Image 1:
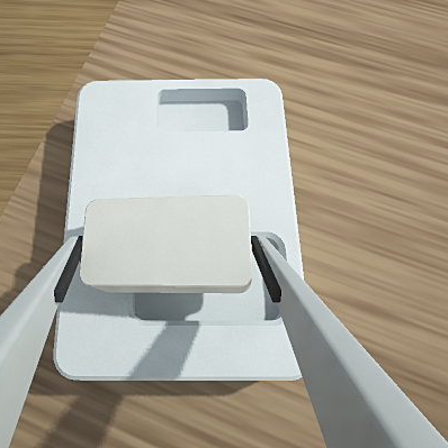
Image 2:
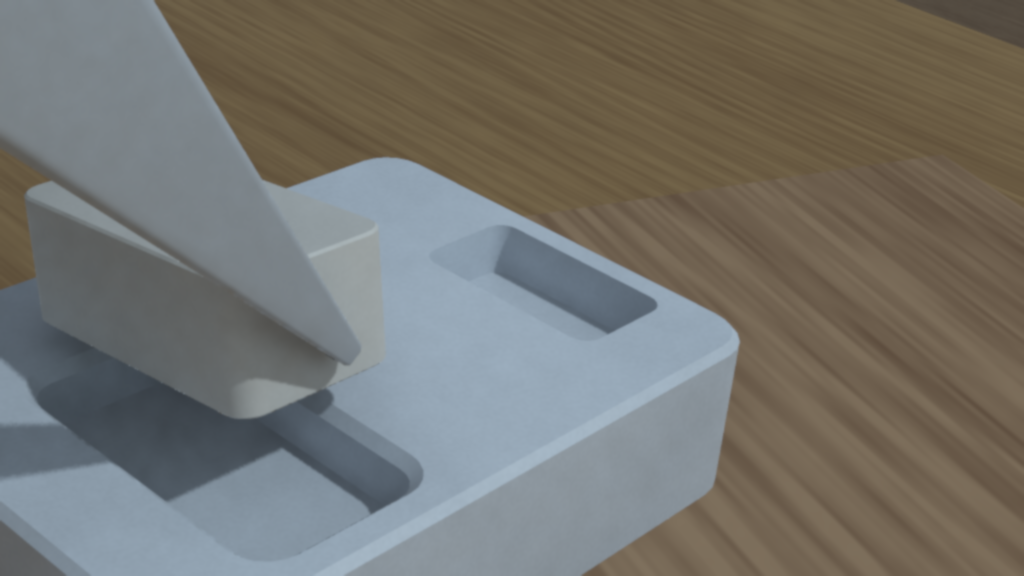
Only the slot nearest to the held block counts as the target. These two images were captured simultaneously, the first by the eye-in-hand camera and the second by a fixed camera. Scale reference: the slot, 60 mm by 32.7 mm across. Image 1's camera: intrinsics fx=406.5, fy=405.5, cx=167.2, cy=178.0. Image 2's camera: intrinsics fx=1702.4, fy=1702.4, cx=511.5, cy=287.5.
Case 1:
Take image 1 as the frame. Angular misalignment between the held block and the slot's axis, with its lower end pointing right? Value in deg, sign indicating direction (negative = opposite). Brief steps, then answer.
Lower end at [173, 252]
20 mm back along its center line: [164, 241]
If it were straight, that would be at [173, 241]
The difference has a component of 8.6 px left
At about 2.9 px/mm, that's 8.6 / 2.9 = 3.0 mm
Its back end leans asin(3.0 / 20) = 9° that way, so its lower end points right
Answer: 9

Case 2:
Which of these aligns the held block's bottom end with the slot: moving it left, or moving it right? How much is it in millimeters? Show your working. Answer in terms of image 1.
Lower end at [173, 252], slot at [207, 276]
Gap along the axis ≈ 7.3 mm
Pushed straight in, it lands at [174, 255]
Its miss has a component of 33.3 px left
Scale that way ≈ 2.49 px/mm
Offset = 33.3 / 2.49 = 13.4 mm
Answer: Right, 13.4 mm

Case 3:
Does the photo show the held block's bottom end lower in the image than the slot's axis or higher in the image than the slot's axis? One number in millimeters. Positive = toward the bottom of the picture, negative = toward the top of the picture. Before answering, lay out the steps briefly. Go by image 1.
Lower end at [173, 252], slot at [207, 276]
Gap along the axis ≈ 7.3 mm
Pushed straight in, it lands at [174, 255]
Its miss has a component of 21.5 px toward the top of the picture
Scale that way ≈ 2.51 px/mm
Offset = 21.5 / 2.51 = 8.6 mm
Answer: -8.6

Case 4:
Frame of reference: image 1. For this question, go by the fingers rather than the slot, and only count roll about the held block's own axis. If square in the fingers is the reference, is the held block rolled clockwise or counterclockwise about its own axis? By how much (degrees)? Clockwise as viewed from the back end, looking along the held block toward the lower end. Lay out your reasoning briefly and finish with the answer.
Across its lower end, its midline runs from [103, 252] to [248, 251]
Square in the fingers, that would run from [103, 254] to [248, 249]
So it's rolled about 1° clockwise
Answer: Clockwise, 1 degree

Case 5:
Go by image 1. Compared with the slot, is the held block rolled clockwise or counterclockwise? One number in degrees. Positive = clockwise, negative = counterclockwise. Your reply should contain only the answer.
1
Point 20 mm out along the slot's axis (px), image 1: [211, 269]
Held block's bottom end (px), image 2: [209, 336]
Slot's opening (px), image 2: [219, 428]
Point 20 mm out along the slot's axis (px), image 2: [219, 320]
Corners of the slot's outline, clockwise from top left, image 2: [22, 384], [185, 319], [425, 474], [261, 562]
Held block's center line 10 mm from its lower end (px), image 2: [203, 281]
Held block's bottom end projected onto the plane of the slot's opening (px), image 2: [209, 374]
